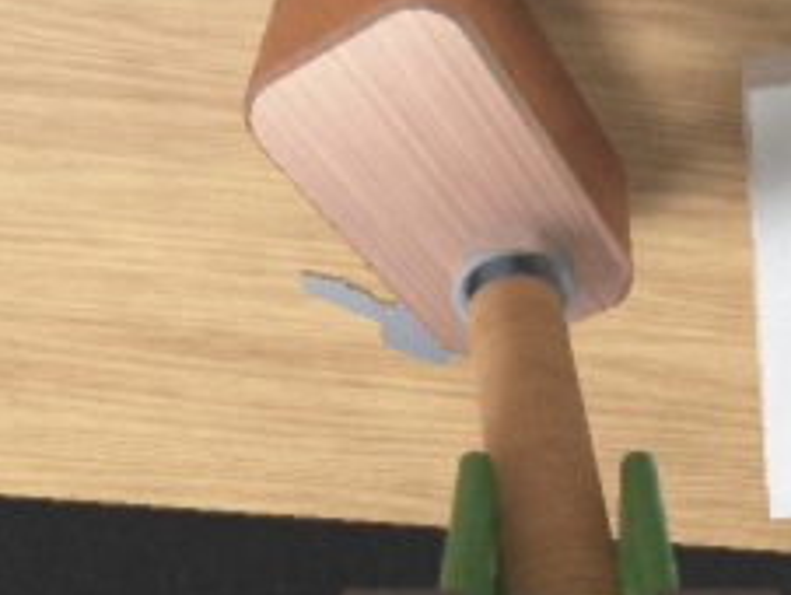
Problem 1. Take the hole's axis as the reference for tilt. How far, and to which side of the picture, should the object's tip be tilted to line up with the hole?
7.8° to the right
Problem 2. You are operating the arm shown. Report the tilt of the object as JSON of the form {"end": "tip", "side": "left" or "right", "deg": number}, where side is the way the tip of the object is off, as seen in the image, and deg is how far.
{"end": "tip", "side": "left", "deg": 7.8}
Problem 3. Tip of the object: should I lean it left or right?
Right.
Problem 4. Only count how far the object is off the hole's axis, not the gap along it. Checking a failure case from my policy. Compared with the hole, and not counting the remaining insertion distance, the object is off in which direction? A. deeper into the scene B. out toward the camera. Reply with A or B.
B
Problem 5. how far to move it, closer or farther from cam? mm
farther, 3.6 mm
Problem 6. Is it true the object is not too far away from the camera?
Yes
